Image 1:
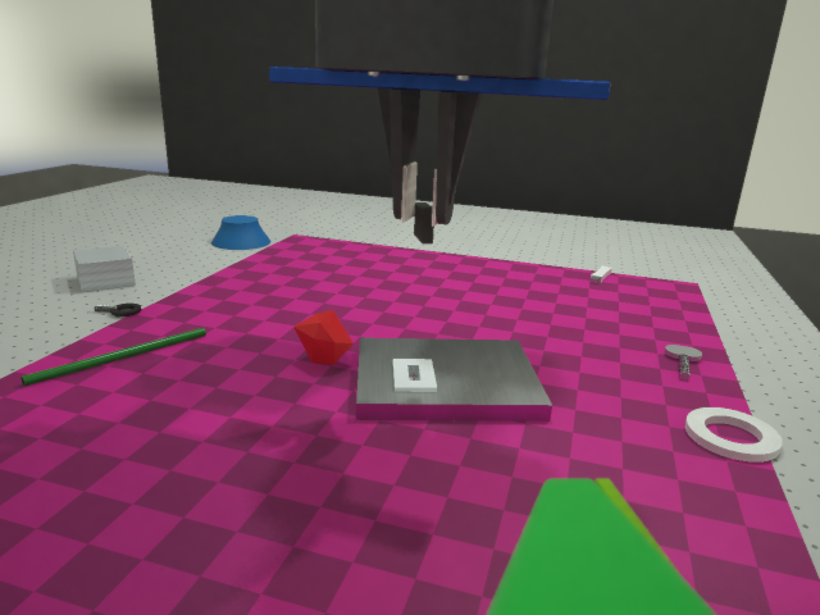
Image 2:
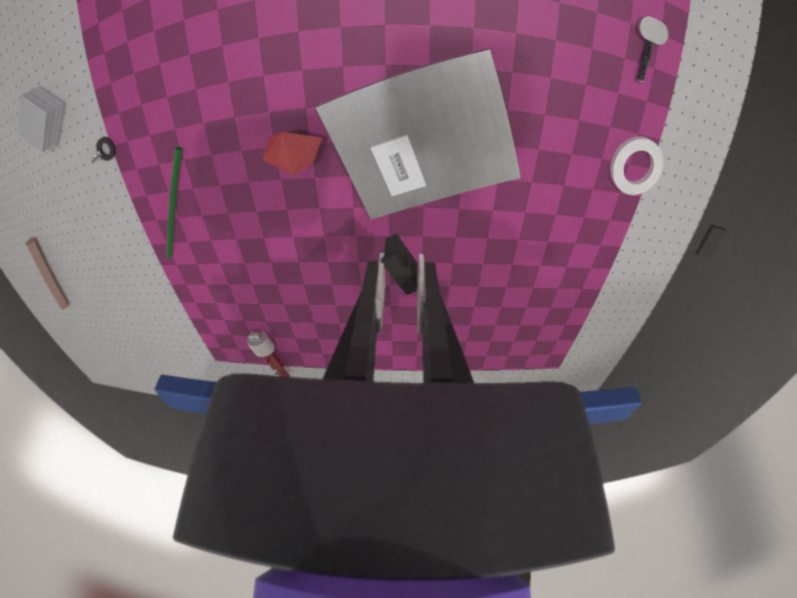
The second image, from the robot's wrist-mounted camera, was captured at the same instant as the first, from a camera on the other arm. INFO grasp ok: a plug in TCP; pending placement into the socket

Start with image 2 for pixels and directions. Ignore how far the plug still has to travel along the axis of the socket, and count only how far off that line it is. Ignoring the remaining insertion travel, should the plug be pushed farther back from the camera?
No.
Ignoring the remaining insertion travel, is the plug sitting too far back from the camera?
Yes.
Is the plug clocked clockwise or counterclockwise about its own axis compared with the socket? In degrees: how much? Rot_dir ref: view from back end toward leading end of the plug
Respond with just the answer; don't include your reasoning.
Counterclockwise, 10°
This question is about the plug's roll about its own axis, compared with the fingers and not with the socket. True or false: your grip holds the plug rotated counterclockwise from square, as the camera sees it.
True
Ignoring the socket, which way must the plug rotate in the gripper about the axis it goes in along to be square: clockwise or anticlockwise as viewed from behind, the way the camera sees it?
clockwise
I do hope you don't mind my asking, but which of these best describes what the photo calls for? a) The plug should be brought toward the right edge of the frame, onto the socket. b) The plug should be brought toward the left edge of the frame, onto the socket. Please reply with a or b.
b
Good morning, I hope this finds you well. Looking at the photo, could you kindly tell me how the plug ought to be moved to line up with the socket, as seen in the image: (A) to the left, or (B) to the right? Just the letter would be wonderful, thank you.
A
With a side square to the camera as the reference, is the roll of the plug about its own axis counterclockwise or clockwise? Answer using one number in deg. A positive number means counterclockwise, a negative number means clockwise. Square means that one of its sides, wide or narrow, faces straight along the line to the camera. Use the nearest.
31
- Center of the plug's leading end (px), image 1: (423, 239)
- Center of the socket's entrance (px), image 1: (414, 372)
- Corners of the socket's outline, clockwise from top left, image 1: (407, 365), (418, 365), (420, 380), (409, 380)
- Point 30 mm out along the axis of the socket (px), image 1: (416, 314)
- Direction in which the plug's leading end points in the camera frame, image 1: [-0.04, 0.93, 0.37]
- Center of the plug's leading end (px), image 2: (401, 250)
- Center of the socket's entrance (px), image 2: (399, 167)
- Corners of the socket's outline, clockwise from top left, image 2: (388, 155), (398, 152), (409, 178), (399, 181)
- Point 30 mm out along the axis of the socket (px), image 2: (397, 193)
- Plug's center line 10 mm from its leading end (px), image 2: (401, 268)
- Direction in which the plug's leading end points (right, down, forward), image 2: [0.02, -0.71, 0.71]
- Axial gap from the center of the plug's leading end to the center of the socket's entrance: 0.0665 m
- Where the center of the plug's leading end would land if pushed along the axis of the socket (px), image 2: (403, 174)
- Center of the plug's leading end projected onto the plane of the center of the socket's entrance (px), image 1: (416, 377)
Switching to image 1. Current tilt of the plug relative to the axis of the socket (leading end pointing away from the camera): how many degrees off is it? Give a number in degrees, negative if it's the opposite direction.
0
